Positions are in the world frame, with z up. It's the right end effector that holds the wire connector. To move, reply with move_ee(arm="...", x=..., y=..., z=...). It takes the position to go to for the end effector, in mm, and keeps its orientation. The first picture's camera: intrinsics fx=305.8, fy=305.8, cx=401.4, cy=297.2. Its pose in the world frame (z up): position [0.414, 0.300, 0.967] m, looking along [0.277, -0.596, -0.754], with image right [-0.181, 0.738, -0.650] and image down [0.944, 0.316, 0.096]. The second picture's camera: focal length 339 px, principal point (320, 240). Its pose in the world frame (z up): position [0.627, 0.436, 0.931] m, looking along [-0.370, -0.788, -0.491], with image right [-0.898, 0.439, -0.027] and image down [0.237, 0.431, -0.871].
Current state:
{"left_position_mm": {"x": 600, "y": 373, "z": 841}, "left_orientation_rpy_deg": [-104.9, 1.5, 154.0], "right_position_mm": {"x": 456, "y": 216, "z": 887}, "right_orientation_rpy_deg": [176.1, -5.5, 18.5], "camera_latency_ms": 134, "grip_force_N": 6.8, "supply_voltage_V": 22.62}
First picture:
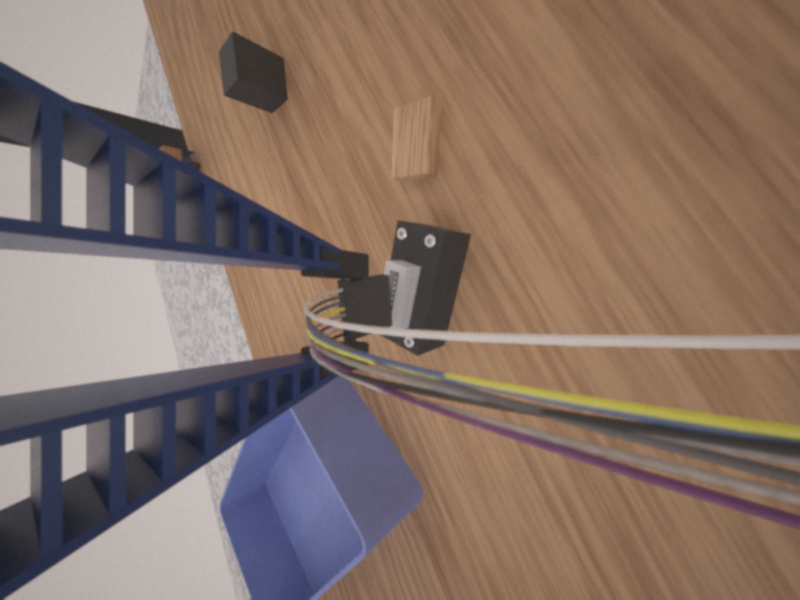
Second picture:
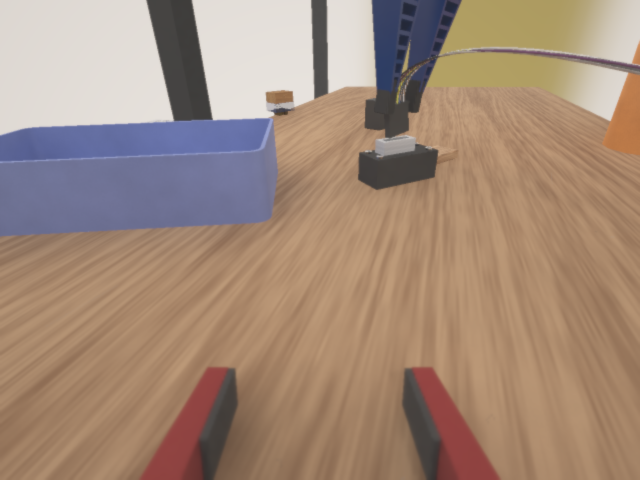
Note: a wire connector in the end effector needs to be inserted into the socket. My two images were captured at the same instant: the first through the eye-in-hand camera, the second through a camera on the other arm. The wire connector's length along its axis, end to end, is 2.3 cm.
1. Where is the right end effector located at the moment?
{"x": 456, "y": 216, "z": 887}
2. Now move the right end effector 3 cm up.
move_ee(arm="right", x=456, y=216, z=917)
